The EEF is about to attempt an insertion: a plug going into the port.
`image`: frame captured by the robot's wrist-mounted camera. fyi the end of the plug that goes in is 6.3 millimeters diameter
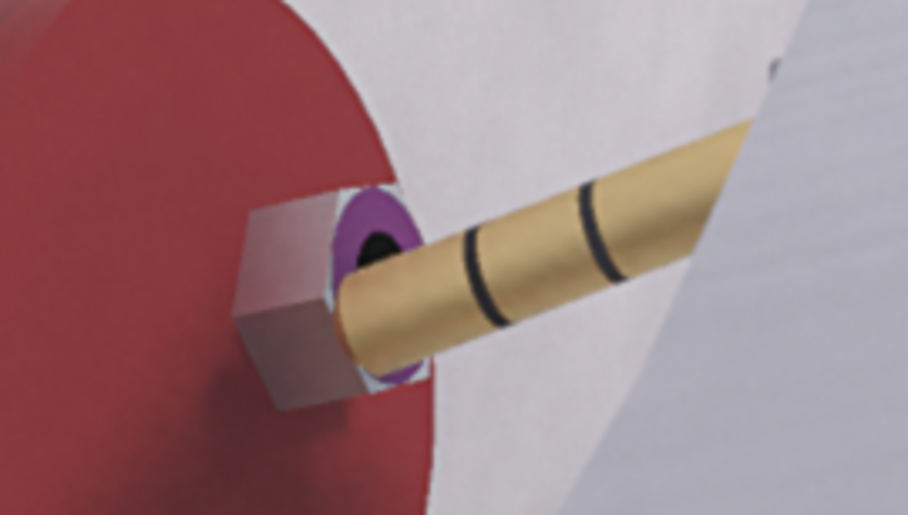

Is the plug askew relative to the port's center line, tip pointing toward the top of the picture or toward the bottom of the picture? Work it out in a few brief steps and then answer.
Tip at [351, 330]
20 mm back along its center line: [654, 212]
If it were straight, that would be at [653, 265]
The difference has a component of 51.7 px toward the top of the picture
At about 17.28 px/mm, that's 51.7 / 17.28 = 3.0 mm
Its back end leans asin(3.0 / 20) = 9° that way, so its tip points toward the bottom of the picture
Answer: down

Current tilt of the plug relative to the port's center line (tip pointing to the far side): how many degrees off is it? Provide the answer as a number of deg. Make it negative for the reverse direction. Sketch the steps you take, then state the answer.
If it were straight, the plug would be seen about 59° from end-on
It's seen about 66° from end-on
Its back end leans 66 - 59 = 7° to the far side, so its tip points to the near side
Answer: -7

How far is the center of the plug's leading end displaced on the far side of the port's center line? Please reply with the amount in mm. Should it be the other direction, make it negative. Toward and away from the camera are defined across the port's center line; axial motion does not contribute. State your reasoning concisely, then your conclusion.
Tip at [351, 330], port at [384, 285]
Gap along the axis ≈ 2.7 mm
Pushed straight in, it lands at [312, 338]
Its miss has a component of 79.3 px to the near side
Scale that way ≈ 8.53 px/mm
Offset = 79.3 / 8.53 = 9.3 mm
Answer: -9.3
